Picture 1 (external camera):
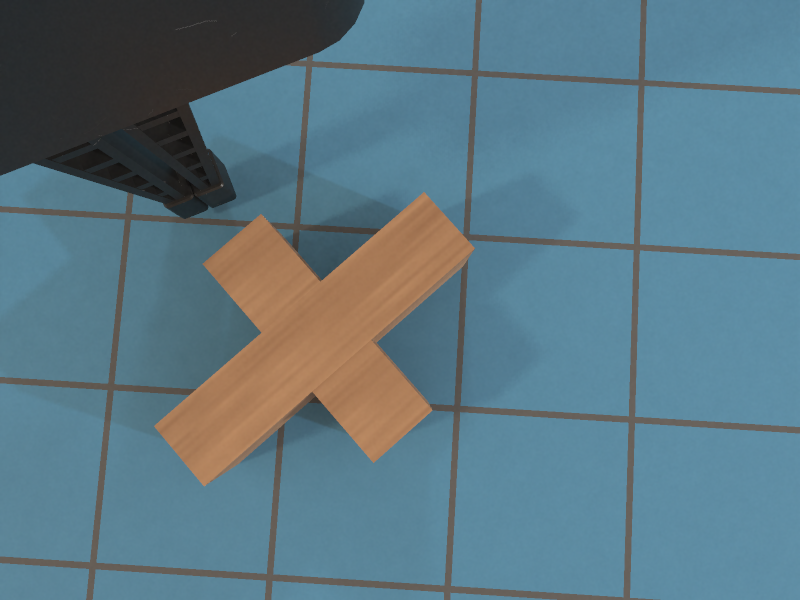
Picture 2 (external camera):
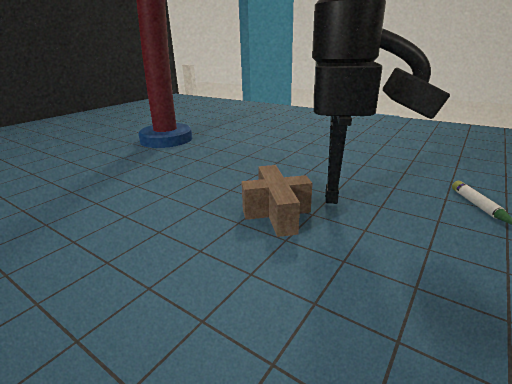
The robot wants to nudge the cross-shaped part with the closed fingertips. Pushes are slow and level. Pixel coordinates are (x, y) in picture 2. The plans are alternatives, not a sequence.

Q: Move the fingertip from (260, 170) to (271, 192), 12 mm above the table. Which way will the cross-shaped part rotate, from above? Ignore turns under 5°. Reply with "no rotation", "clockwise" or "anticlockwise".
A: no rotation

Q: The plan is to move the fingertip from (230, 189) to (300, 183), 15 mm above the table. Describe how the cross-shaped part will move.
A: It slides, and turns clockwise by about 50° (seen from above).

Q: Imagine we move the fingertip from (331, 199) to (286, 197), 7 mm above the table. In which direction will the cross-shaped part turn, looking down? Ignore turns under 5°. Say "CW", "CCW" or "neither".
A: CCW

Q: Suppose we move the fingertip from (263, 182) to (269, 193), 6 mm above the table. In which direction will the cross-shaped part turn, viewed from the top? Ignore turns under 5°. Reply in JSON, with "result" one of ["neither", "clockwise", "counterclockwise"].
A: {"result": "neither"}

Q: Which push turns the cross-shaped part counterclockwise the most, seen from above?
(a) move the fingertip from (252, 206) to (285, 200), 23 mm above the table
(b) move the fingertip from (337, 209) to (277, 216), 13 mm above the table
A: (a)

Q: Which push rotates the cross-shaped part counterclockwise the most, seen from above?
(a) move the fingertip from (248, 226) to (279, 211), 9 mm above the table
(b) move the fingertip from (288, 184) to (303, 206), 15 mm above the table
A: (a)
